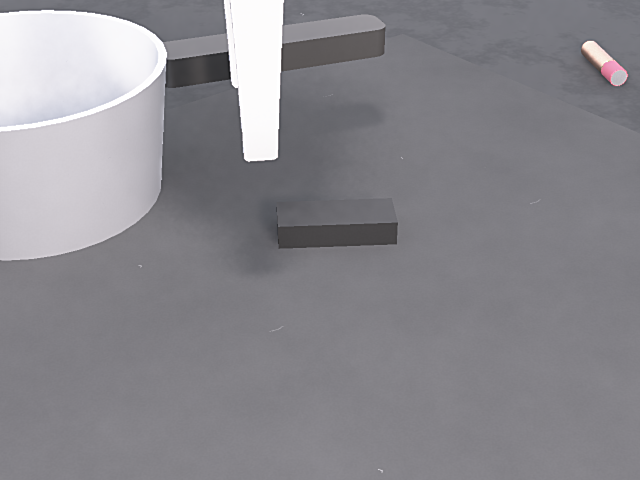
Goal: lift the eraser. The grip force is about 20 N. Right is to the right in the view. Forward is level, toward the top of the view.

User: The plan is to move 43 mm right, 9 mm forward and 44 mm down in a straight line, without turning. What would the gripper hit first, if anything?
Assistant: Nothing
